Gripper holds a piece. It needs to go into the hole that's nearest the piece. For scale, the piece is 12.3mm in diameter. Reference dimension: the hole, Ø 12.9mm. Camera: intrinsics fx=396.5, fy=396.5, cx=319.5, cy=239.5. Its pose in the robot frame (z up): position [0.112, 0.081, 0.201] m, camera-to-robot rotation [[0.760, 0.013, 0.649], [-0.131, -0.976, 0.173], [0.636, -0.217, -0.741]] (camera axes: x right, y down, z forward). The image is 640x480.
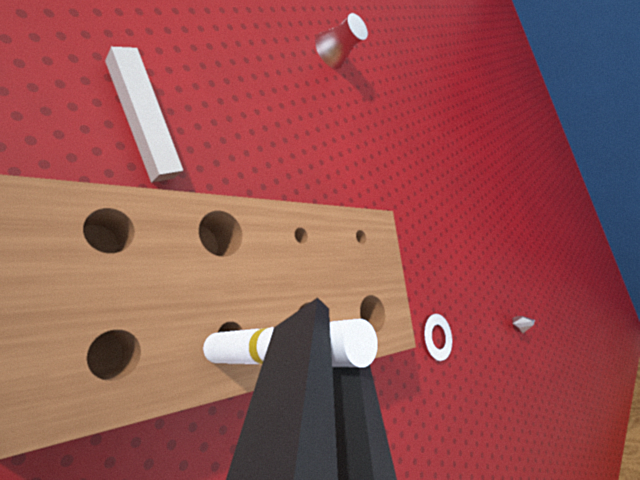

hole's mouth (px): [230, 336]
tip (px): [217, 347]
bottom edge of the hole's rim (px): [230, 351]
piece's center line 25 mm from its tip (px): [246, 346]
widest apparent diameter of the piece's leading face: 30 px
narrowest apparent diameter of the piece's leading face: 26 px
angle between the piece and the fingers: 56°
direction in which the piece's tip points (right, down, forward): [-0.64, 0.22, 0.74]
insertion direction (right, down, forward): [-0.64, 0.22, 0.74]
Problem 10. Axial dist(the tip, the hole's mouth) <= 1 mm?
yes
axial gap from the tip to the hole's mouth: 0.2 mm
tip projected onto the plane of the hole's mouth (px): [217, 347]
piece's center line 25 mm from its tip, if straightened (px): [246, 346]
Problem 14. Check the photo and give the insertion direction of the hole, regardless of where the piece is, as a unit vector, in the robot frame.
[0.00, 0.00, -1.00]
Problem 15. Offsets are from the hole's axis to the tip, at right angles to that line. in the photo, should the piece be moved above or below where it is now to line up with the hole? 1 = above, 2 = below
1
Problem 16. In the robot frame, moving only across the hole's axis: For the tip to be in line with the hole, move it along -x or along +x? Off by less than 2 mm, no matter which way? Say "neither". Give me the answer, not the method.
+x
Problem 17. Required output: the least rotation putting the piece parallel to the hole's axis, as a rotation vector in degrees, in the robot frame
[0, 0, 0]
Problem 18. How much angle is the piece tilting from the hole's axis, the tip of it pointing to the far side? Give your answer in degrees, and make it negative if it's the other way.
0
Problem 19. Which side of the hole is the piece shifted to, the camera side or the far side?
The camera side, 6.3 mm.
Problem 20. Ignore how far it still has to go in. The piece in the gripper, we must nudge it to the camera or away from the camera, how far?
Away from the camera, 6.3 mm.
